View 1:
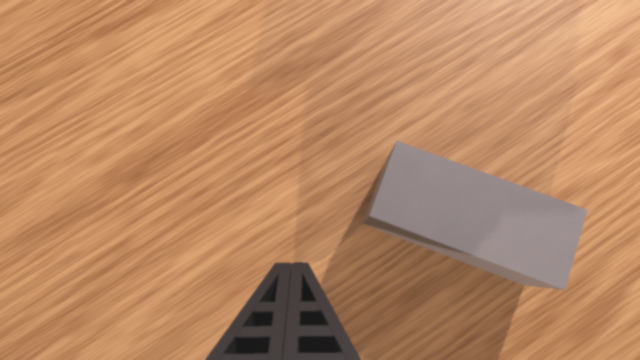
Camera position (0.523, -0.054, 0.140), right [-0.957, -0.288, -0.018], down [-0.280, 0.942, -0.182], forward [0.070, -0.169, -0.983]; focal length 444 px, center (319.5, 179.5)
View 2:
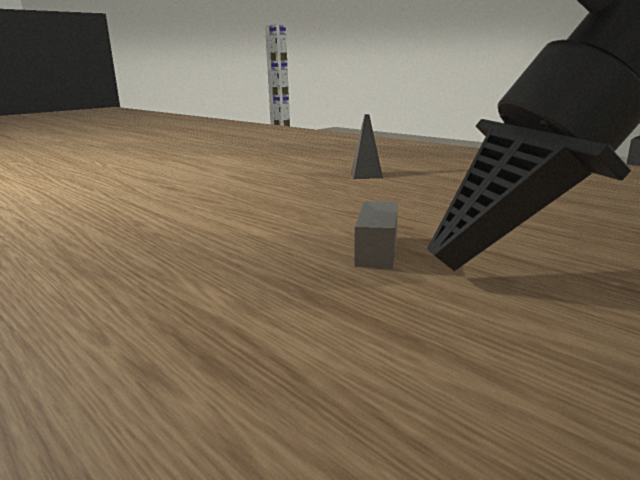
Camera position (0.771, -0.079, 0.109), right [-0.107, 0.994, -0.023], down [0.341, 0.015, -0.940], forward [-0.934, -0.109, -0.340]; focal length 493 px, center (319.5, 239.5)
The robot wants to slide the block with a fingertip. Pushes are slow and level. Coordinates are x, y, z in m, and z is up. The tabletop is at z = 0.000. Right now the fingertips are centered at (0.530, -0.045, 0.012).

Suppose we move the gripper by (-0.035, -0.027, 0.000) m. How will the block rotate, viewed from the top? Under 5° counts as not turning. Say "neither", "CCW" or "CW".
CW

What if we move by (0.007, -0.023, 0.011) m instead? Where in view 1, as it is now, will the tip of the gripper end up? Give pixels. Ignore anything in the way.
(291, 194)

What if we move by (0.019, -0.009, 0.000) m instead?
(240, 233)
